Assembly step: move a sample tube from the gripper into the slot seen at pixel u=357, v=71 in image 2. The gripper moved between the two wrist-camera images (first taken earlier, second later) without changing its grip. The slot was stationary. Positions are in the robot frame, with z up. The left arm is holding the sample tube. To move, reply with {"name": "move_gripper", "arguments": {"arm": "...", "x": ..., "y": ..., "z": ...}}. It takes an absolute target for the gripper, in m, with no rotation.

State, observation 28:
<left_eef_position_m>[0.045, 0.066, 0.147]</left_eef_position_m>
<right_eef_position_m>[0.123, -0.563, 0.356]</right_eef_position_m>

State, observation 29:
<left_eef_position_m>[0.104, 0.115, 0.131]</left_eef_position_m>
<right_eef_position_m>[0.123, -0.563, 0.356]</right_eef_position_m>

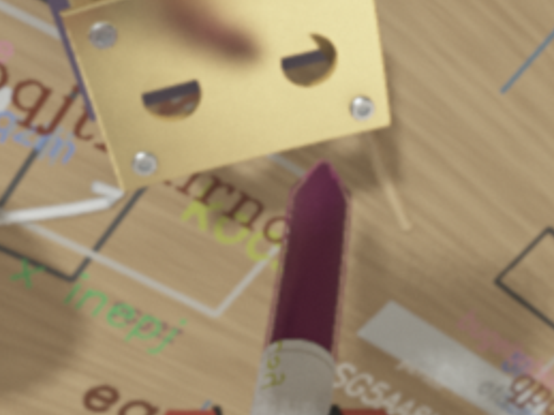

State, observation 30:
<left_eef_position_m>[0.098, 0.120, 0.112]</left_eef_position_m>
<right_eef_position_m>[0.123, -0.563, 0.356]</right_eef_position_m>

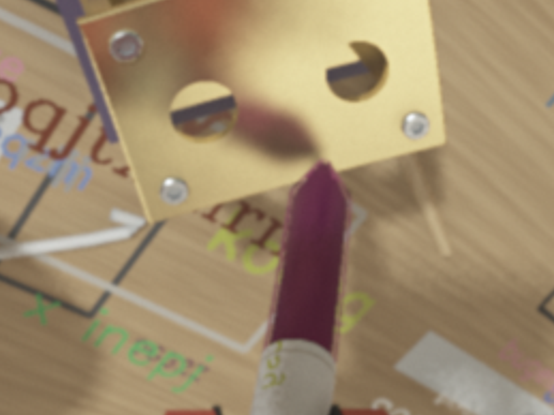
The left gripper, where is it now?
[0.098, 0.120, 0.112]
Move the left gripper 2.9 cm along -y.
{"name": "move_gripper", "arguments": {"arm": "left", "x": 0.098, "y": 0.091, "z": 0.112}}
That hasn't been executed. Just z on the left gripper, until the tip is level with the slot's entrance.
{"name": "move_gripper", "arguments": {"arm": "left", "x": 0.098, "y": 0.120, "z": 0.110}}
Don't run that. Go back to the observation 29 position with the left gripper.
{"name": "move_gripper", "arguments": {"arm": "left", "x": 0.104, "y": 0.115, "z": 0.131}}
